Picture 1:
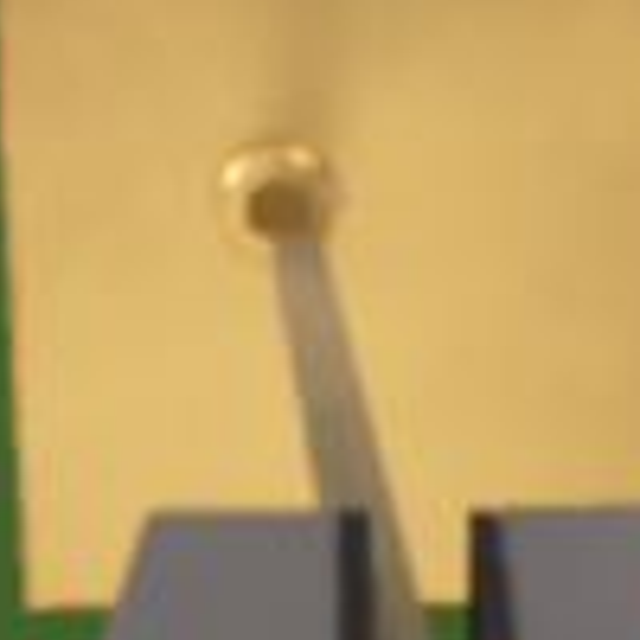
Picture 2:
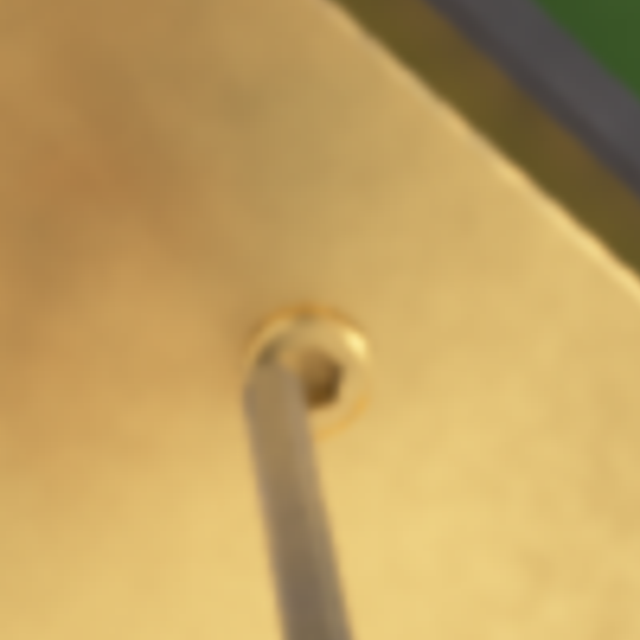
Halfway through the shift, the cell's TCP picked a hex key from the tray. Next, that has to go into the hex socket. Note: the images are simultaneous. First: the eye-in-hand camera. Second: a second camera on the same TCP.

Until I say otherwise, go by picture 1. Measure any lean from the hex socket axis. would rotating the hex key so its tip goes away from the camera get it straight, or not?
no
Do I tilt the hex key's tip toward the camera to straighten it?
Yes.
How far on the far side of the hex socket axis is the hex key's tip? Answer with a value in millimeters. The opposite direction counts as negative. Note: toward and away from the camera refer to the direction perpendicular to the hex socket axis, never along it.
2
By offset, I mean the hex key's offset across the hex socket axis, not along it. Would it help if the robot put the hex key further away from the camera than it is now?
No
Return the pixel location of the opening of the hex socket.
(277, 210)
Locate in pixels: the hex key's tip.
(297, 256)
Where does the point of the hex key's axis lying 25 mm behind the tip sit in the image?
(327, 385)
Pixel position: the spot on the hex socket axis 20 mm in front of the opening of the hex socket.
(274, 356)
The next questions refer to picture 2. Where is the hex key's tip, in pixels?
(270, 386)
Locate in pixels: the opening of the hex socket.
(308, 379)
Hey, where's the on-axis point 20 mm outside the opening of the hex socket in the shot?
(321, 510)
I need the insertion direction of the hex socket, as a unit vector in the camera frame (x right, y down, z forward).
[-0.02, -0.43, 0.90]
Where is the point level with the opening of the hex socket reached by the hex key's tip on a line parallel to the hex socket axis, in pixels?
(269, 372)
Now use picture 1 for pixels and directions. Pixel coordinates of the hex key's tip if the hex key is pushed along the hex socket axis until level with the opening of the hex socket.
(297, 240)
